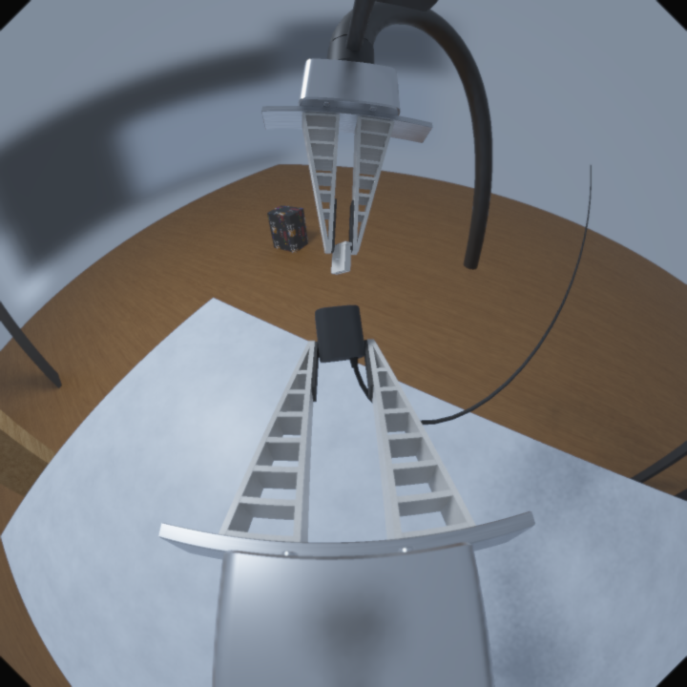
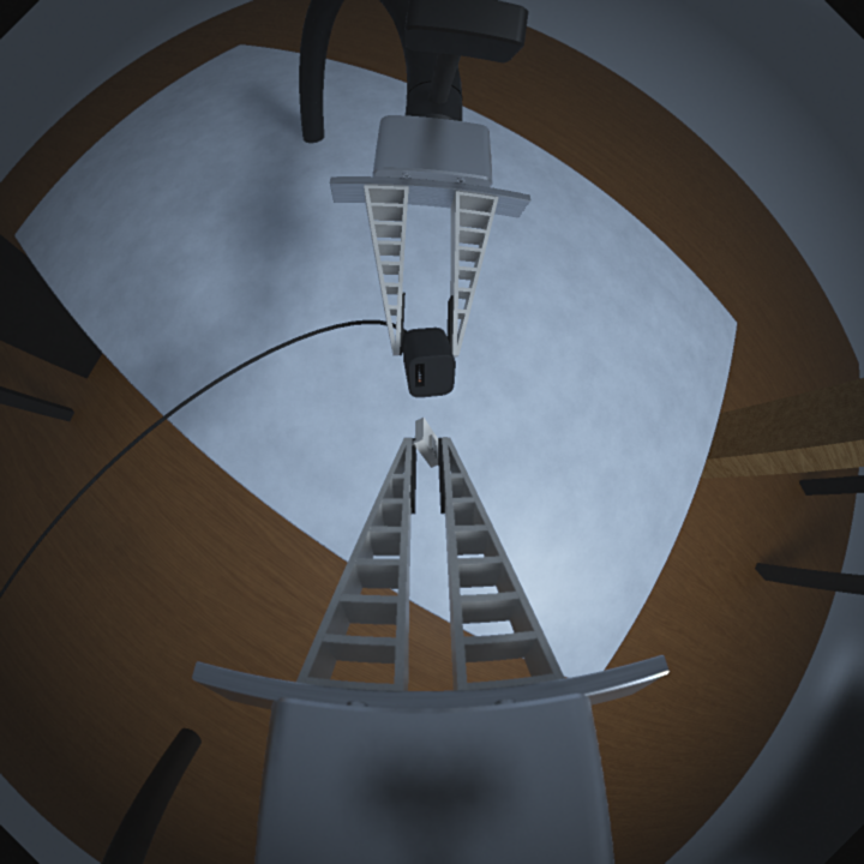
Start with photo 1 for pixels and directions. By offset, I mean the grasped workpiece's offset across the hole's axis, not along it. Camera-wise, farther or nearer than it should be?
Farther
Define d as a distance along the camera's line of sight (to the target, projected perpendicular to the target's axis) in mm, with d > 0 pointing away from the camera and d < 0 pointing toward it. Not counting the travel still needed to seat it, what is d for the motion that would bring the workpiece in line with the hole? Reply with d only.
-11
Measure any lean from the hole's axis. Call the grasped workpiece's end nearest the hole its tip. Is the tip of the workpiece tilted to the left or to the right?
The tip is tilted to the left.
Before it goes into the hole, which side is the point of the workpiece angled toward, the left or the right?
It's angled toward the left.
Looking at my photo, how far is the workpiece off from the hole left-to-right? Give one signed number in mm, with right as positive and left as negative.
-1 mm
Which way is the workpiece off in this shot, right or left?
It's off to the left.
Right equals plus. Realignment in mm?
1 mm
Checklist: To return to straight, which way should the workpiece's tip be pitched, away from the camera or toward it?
The tip should be pitched 10° toward the camera.
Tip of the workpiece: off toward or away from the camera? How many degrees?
Away, 10°
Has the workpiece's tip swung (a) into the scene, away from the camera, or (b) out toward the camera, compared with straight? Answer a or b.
a
